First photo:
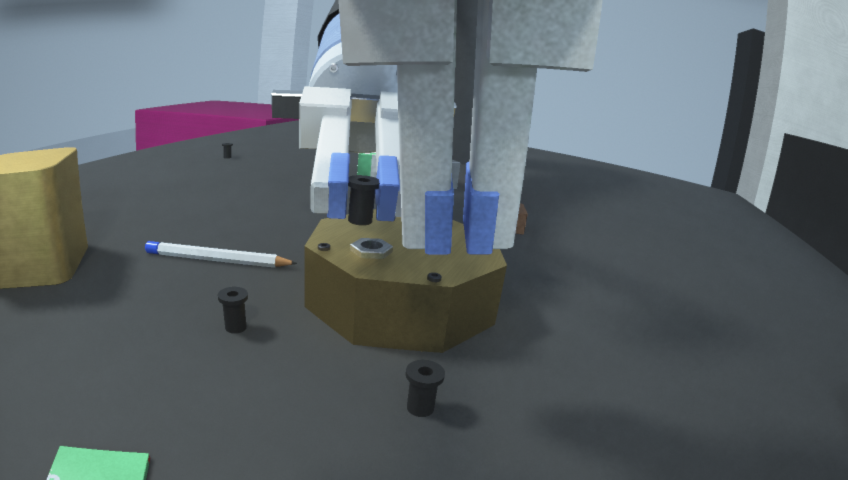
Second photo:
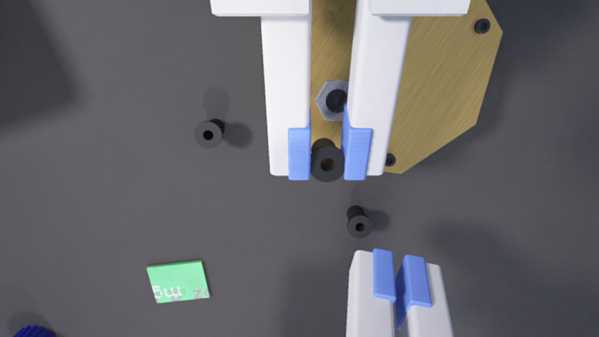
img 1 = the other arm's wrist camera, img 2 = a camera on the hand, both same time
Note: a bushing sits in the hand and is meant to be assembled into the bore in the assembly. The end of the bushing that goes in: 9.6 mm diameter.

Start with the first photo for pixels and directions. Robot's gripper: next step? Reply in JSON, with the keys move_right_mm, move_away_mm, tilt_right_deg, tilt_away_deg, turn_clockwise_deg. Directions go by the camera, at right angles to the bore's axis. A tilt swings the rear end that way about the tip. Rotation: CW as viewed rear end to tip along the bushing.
{"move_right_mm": 5.5, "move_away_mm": 16.5, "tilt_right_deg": -1, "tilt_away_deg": 2, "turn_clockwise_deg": 0}
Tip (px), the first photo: (360, 220)
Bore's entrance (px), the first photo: (371, 244)
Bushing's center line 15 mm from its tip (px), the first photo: (363, 183)
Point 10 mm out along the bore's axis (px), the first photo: (373, 223)
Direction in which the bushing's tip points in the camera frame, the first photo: [-0.14, 0.91, 0.39]
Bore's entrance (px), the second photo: (337, 101)
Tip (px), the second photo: (323, 149)
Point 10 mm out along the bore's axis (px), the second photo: (340, 104)
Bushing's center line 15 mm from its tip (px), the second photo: (327, 163)
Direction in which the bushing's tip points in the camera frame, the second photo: [-0.02, -0.35, 0.94]
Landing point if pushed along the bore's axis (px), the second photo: (321, 139)
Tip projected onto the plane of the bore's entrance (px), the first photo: (357, 259)
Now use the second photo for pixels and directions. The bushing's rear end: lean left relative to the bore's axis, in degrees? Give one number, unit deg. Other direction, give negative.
-1
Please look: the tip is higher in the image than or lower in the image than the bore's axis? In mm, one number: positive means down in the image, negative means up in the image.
16
